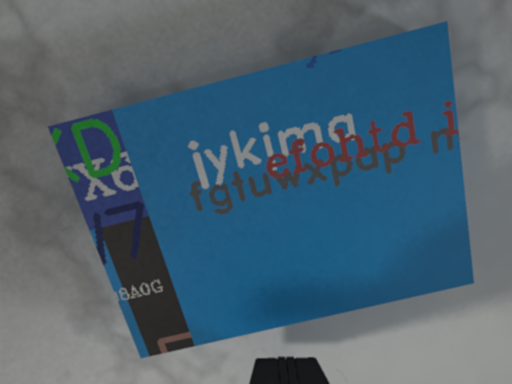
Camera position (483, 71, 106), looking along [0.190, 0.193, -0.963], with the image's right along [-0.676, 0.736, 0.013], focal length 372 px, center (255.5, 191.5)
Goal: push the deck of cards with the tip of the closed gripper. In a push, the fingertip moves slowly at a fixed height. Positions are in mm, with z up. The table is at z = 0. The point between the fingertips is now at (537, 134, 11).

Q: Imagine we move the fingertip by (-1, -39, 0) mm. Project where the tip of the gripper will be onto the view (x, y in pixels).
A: (187, 287)

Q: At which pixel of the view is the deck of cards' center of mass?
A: (273, 199)

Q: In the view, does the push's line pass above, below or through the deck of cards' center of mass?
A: Below it

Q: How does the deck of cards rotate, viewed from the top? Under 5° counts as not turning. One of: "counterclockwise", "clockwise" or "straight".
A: clockwise
